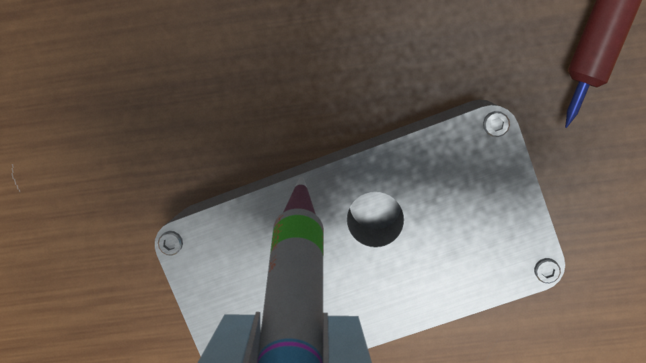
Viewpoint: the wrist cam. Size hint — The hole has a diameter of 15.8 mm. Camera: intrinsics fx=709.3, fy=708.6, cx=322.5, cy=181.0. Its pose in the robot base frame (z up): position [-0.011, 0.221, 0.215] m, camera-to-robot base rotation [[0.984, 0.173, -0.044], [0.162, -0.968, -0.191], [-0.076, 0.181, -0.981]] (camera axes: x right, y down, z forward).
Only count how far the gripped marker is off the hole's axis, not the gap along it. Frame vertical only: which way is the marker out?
Toward the top

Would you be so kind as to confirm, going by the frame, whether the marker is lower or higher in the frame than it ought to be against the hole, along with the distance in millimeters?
Higher, 13 mm

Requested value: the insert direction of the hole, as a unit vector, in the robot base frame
[0.00, 0.00, -1.00]

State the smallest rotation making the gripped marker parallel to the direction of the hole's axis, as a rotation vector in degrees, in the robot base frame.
[-18, -7, 0]

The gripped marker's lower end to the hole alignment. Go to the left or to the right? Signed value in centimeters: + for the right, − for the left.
2.0

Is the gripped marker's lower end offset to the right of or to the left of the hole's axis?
left

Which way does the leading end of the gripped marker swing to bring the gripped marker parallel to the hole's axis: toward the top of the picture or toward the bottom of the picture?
down

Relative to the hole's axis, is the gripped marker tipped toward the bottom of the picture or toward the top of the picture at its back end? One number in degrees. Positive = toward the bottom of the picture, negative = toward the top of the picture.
18

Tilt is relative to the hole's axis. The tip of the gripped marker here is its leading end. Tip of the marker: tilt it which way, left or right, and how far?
4° to the right

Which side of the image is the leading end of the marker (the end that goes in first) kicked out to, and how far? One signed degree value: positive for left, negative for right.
4°

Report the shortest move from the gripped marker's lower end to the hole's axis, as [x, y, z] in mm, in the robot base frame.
[21.6, -9.2, 0.0]

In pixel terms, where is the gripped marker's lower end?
(301, 178)

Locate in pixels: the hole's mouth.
(375, 219)

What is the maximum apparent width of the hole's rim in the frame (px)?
57 px

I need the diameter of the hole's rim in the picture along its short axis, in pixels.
55 px

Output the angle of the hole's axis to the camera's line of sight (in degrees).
14°

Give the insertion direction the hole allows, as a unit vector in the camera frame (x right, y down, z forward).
[0.08, -0.18, 0.98]

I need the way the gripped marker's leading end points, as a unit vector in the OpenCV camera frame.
[0.00, -0.48, 0.88]

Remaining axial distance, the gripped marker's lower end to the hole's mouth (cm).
Can't tell exactly when looking along the axis: roughly 0 to 2.1 cm. A side view would help.

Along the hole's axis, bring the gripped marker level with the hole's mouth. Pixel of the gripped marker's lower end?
(304, 174)

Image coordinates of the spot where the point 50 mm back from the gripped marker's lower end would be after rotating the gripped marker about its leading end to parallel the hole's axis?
(275, 223)
